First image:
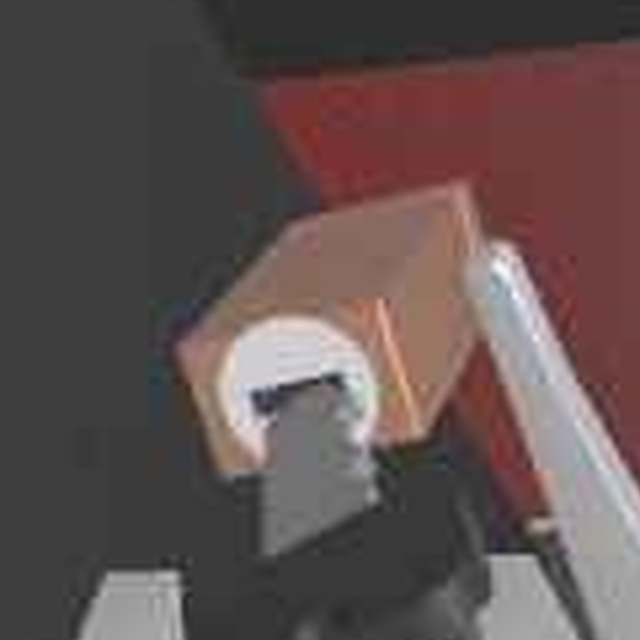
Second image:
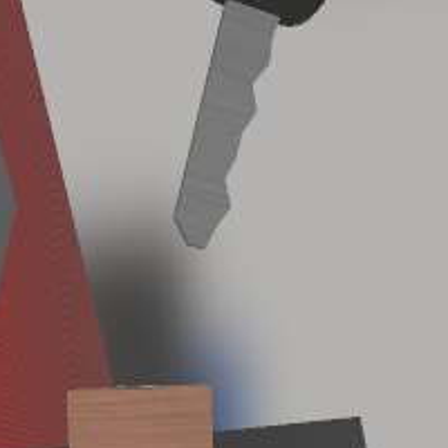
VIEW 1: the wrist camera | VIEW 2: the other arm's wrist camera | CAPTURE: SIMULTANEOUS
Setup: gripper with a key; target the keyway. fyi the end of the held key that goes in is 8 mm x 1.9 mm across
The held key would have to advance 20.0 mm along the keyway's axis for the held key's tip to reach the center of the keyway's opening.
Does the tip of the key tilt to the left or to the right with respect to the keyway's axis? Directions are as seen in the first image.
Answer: Left
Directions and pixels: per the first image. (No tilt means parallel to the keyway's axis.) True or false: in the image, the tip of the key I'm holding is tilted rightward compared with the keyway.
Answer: False
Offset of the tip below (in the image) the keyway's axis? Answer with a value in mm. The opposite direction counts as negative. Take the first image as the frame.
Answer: -7.7
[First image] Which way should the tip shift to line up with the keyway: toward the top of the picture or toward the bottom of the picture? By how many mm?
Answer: Down, 7.7 mm
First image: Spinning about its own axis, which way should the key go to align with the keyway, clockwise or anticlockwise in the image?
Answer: It should go clockwise.
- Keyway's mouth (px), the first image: (298, 394)
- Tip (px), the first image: (317, 398)
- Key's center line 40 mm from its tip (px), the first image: (329, 595)
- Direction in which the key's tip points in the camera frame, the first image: [-0.02, -0.30, 0.95]
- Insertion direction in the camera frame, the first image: [0.24, -0.36, 0.90]
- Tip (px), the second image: (196, 246)
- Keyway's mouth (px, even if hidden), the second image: (139, 389)
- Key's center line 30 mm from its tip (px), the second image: (248, 30)
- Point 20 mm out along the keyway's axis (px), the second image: (133, 240)
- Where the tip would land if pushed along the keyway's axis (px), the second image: (200, 389)
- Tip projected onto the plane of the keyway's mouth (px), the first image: (376, 314)
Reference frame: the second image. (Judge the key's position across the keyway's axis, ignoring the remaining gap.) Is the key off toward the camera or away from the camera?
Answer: away from the camera
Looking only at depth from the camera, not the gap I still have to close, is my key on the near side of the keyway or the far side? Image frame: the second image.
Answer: It's on the far side.
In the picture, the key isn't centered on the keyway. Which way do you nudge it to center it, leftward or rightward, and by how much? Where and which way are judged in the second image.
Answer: Leftward, 8.6 mm
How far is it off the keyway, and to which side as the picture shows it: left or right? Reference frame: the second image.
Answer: 8.6 mm to the right
